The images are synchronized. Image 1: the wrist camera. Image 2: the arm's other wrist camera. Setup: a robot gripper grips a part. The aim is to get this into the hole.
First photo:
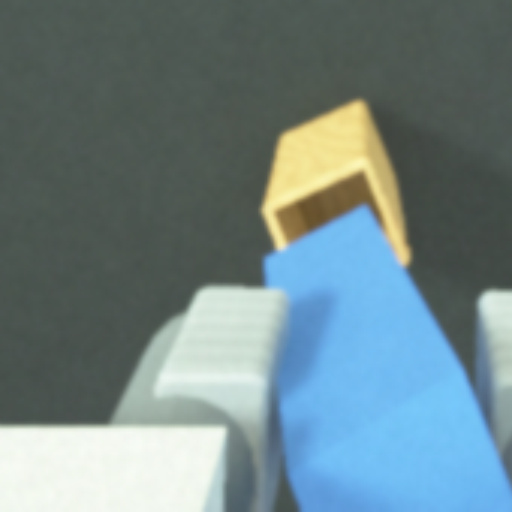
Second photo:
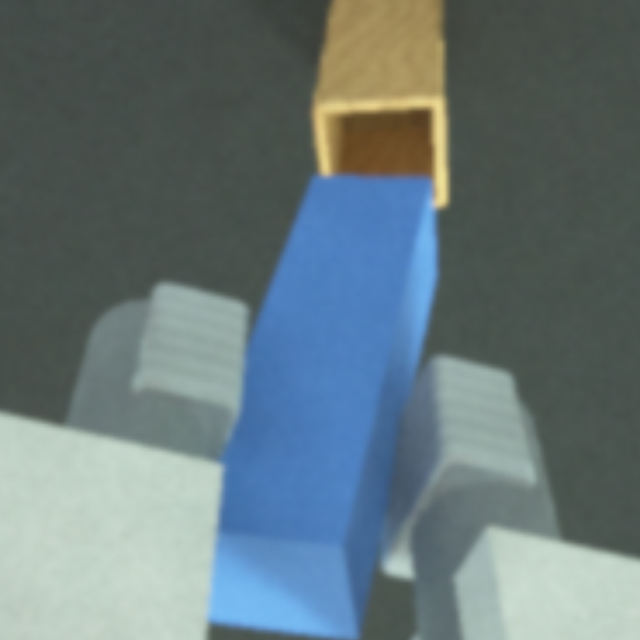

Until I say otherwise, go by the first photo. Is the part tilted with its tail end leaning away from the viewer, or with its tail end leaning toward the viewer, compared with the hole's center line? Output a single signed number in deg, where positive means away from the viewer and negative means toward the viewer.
-6
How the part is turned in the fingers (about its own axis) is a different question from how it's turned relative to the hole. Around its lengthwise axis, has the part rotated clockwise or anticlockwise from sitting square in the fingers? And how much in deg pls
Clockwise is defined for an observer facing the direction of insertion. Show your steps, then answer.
Across its tip, its midline runs from (285, 311) to (386, 256)
Square in the fingers, that would run from (281, 286) to (390, 281)
So it's rolled about 26° anticlockwise
So: anticlockwise, 26 deg
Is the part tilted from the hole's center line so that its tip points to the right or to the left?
left
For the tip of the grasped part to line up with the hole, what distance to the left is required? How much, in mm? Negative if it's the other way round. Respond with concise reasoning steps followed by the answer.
Tip at (336, 283), hole at (337, 234)
Gap along the axis ≈ 17.2 mm
Pushed straight in, it lands at (337, 235)
Its miss has a component of 0.3 px to the right
Scale that way ≈ 6.49 px/mm
Offset = 0.3 / 6.49 = 0.0 mm
So: 0.0
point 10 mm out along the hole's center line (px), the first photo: (336, 261)
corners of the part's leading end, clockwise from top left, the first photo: (264, 258), (365, 204), (407, 307), (306, 365)
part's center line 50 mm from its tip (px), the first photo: (401, 475)
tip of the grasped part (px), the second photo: (376, 225)
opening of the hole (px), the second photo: (381, 158)
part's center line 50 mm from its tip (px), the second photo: (285, 538)
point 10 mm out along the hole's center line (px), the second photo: (378, 195)
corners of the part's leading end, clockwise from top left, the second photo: (313, 175), (432, 178), (436, 272), (326, 267)
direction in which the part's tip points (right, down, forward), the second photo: [0.21, -0.68, 0.70]
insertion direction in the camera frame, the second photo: [0.08, -0.65, 0.75]
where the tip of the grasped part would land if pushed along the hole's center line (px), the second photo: (381, 157)
